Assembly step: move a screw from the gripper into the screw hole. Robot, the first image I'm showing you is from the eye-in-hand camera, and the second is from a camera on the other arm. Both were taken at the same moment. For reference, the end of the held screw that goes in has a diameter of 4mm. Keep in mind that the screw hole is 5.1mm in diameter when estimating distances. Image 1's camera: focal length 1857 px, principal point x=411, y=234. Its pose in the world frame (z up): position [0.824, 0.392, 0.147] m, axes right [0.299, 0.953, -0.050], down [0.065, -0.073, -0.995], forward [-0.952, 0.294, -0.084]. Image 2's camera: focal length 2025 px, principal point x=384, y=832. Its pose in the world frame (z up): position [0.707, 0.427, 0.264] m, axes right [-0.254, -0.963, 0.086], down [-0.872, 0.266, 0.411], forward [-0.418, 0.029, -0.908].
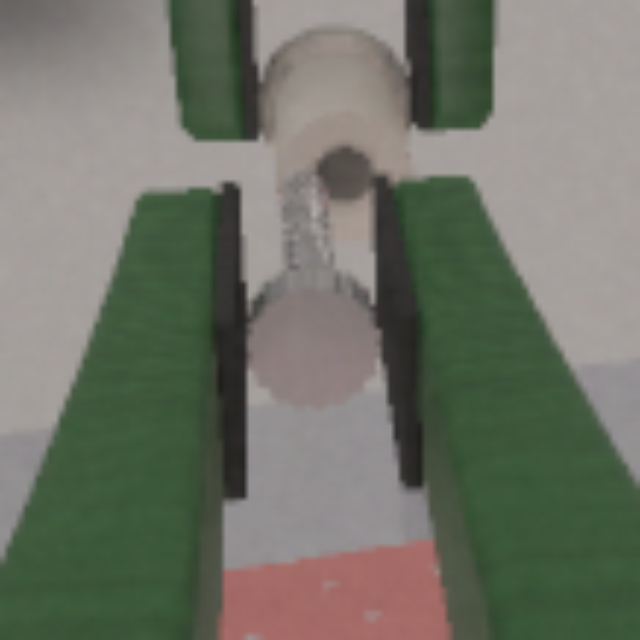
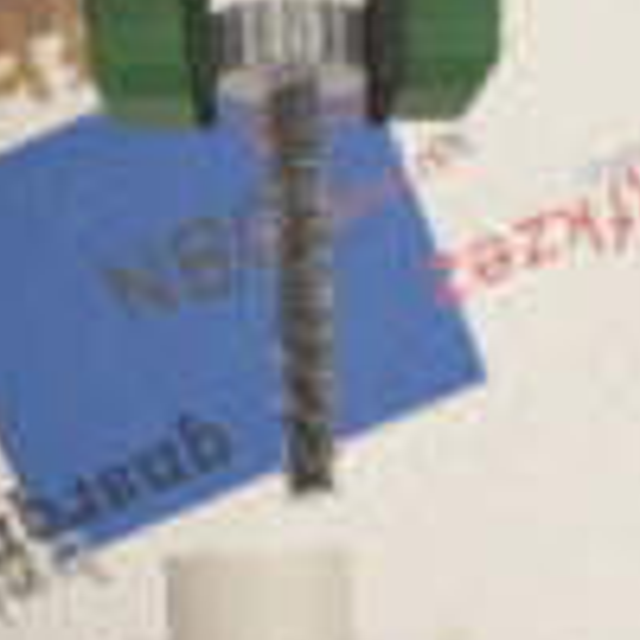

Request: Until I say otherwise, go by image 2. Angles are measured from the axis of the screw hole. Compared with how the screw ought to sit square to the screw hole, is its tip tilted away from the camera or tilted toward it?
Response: Toward it

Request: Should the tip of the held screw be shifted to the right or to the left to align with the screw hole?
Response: Left

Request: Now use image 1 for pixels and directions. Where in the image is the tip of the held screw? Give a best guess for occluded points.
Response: x=303, y=191

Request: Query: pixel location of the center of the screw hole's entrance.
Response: x=345, y=178

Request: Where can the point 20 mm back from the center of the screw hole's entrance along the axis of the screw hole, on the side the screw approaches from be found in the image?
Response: x=357, y=265

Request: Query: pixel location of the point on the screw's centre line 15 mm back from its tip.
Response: x=308, y=264

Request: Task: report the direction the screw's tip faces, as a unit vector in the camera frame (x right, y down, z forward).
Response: [-0.08, -0.39, 0.92]

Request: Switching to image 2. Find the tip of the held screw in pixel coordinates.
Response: x=312, y=499

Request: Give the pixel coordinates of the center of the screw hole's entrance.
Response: x=257, y=551

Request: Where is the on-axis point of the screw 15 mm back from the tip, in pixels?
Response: x=300, y=257

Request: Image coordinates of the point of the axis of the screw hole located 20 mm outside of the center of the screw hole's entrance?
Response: x=239, y=227

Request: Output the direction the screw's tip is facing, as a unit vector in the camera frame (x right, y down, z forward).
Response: [0.05, 0.99, 0.10]

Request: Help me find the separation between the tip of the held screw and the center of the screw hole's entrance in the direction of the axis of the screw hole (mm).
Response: 3.1 mm

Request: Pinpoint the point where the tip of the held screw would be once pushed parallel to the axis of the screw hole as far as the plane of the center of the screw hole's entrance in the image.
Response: x=314, y=549

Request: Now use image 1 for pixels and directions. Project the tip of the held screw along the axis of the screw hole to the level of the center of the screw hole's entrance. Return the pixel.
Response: x=302, y=179

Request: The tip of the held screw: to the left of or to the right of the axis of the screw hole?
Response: Left

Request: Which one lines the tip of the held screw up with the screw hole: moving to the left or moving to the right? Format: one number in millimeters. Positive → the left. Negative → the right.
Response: -3.6
